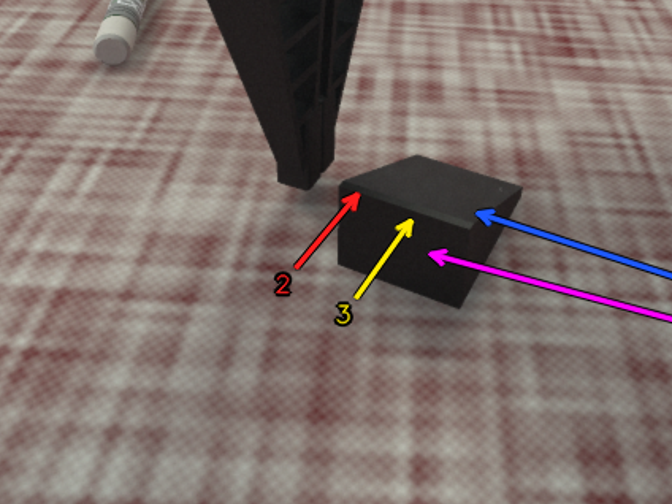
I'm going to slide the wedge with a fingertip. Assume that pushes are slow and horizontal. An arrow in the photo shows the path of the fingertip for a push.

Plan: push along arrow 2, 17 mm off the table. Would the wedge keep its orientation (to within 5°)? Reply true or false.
false
